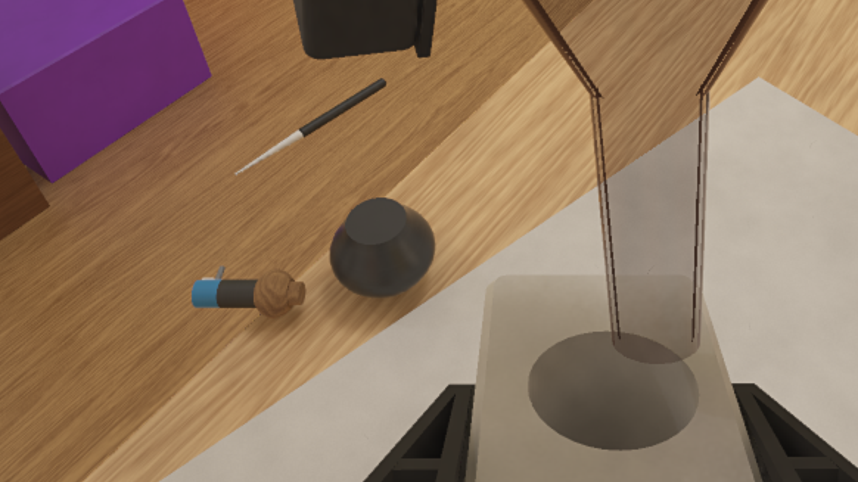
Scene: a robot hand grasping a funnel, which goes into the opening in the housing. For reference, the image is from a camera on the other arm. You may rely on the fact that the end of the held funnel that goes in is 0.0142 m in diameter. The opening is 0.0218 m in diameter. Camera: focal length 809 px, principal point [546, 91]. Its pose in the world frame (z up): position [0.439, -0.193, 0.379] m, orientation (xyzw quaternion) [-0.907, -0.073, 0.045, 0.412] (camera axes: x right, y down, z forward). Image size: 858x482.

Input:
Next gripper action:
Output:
Tilt the funnel's rear end 4 degrees right and 6 degrees towards the camera, pivoting on its tip. Move the funnel 5 mm left and 3 mm towards the camera. Then guide it straight in.
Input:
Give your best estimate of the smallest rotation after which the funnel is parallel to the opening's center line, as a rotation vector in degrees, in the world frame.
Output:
[5, 4, -1]
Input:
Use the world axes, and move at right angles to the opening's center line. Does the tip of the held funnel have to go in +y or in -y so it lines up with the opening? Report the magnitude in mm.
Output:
-y, 3 mm
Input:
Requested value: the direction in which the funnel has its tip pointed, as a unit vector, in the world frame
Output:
[0.11, -0.43, -0.90]
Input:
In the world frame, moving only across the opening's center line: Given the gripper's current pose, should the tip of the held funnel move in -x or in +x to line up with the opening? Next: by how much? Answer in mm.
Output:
-x, 5 mm
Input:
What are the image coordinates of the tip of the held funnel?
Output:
[655, 338]
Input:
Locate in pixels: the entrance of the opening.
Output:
[612, 385]
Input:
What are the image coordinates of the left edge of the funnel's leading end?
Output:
[611, 337]
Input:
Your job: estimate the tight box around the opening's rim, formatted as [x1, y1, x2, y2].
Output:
[528, 331, 698, 449]
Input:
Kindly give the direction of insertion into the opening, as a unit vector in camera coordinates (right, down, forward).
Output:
[0.00, 0.93, 0.36]
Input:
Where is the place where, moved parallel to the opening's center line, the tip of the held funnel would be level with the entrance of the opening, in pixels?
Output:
[653, 371]
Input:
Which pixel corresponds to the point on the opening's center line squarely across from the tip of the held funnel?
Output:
[614, 351]
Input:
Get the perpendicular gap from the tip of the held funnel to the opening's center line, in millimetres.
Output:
6 mm
